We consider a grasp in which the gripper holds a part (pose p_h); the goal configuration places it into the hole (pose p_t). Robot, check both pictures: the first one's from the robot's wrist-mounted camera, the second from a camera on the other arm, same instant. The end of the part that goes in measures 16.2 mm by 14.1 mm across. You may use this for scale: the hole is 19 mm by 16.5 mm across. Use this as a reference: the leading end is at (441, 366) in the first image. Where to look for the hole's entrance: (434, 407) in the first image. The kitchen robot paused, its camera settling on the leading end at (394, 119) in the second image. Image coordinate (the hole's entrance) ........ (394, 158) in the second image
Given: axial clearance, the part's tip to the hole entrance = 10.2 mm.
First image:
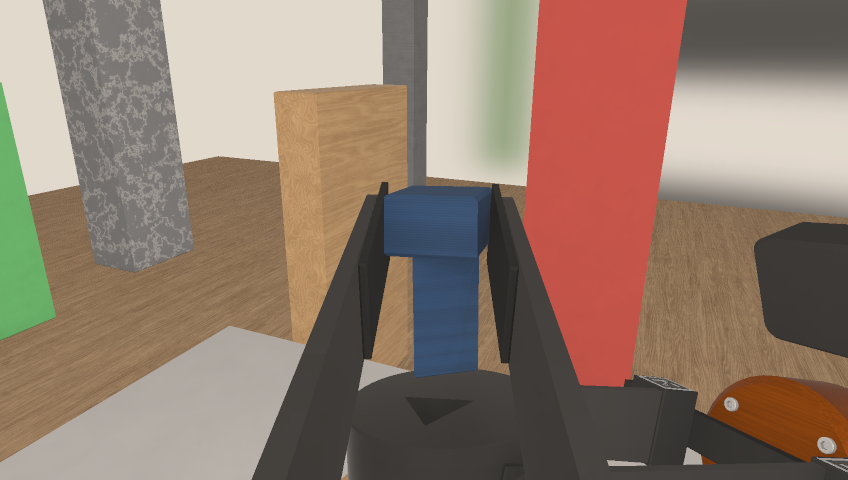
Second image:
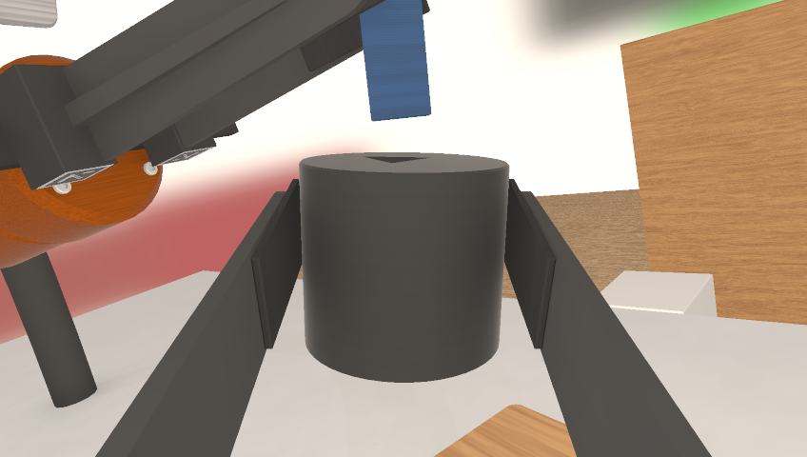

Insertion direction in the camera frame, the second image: [-0.01, 0.97, 0.23]
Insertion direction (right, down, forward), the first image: [0.04, 0.99, 0.10]
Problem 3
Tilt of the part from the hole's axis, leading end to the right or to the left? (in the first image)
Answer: Left
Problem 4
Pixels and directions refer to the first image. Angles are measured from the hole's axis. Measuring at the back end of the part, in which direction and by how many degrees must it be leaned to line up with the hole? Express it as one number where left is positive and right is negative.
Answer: +1.6°
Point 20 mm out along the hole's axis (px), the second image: (395, 79)
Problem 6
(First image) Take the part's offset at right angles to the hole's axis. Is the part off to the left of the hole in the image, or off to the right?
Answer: It's off to the right.
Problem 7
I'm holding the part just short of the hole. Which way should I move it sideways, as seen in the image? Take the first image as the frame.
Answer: Left.
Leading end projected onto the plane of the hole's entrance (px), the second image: (394, 159)
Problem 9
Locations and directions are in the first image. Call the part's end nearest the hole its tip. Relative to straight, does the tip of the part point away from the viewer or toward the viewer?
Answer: away
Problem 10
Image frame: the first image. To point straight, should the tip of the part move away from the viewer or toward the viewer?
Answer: toward
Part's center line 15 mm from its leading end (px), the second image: (388, 57)
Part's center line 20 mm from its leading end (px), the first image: (440, 291)
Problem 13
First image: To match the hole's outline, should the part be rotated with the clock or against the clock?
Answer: against
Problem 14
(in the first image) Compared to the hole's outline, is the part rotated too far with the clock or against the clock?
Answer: with
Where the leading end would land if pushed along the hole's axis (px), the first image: (442, 405)
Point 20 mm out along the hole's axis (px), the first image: (431, 330)
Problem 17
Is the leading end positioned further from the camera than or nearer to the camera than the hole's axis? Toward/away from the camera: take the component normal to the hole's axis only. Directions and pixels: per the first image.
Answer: Further
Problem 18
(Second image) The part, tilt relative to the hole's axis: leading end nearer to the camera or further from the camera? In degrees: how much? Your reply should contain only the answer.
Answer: Nearer, 0.8°
